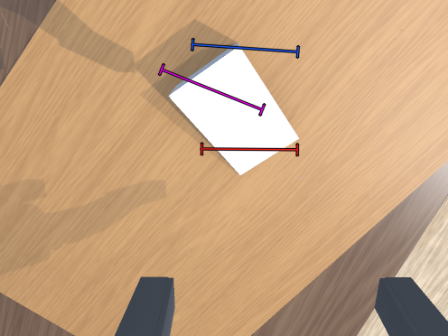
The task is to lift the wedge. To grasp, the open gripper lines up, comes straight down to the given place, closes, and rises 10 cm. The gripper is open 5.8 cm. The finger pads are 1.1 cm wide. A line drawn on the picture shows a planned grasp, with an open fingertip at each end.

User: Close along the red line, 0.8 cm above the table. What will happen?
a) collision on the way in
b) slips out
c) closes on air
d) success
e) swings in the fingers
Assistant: b
